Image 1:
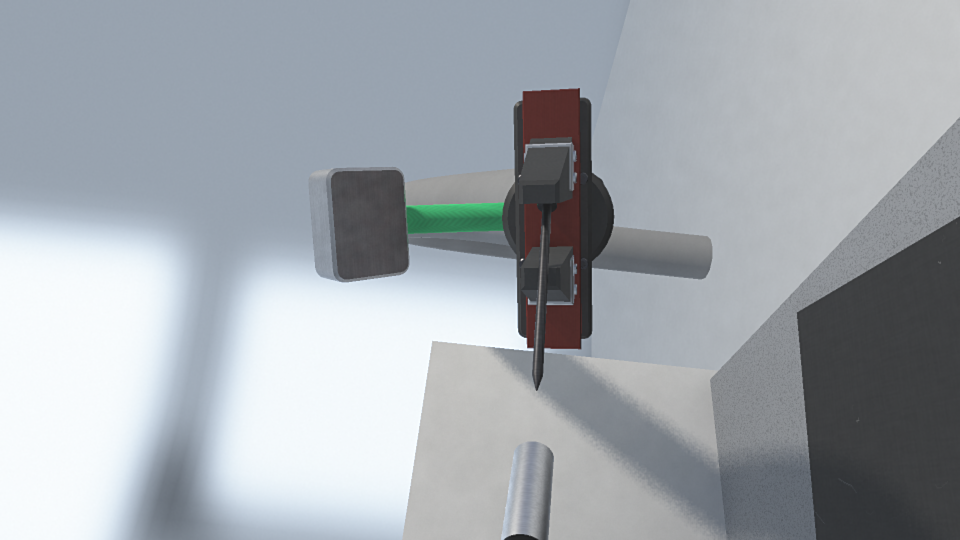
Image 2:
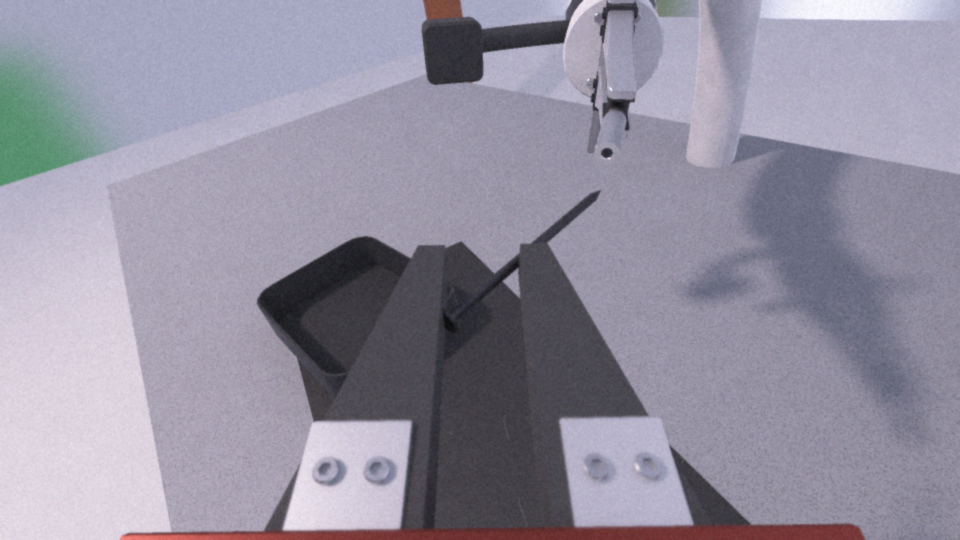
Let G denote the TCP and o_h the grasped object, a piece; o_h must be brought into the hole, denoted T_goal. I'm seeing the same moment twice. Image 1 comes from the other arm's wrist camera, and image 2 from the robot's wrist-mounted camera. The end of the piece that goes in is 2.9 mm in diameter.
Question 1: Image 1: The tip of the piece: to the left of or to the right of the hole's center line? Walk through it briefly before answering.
Tip at [536, 390], hole at [533, 456]
Gap along the axis ≈ 24.3 mm
Pushed straight in, it lands at [528, 459]
Its miss has a component of 5.0 px to the left
Scale that way ≈ 4.6 px/mm
Offset = 5.0 / 4.6 = 1.1 mm
=> Left
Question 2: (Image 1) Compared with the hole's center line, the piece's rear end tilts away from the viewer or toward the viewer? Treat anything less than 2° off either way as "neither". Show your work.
Tip at [536, 390]
50 mm back along its center line: [544, 244]
If it were straight, that would be at [548, 295]
The difference has a component of 56.8 px toward the viewer
At about 2.83 px/mm, that's 56.8 / 2.83 = 20.1 mm
Its rear end leans asin(20.1 / 50) = 24° that way, so its tip points away from the viewer
=> Toward
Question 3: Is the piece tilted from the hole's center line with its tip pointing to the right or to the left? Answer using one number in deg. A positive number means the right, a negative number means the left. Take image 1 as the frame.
3
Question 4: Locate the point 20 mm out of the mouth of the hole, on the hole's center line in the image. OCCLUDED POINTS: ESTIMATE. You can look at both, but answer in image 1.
[540, 399]
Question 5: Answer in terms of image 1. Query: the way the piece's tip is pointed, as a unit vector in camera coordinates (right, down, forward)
[-0.11, 0.77, -0.63]
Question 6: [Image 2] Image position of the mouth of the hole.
[606, 153]
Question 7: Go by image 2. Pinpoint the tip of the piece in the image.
[600, 190]
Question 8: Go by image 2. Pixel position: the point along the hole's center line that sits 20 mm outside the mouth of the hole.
[599, 185]
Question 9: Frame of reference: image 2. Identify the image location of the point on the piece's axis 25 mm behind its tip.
[553, 230]
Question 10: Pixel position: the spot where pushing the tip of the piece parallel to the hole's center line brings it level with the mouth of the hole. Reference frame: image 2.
[609, 150]
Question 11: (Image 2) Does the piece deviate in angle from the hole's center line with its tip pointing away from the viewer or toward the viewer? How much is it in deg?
0°
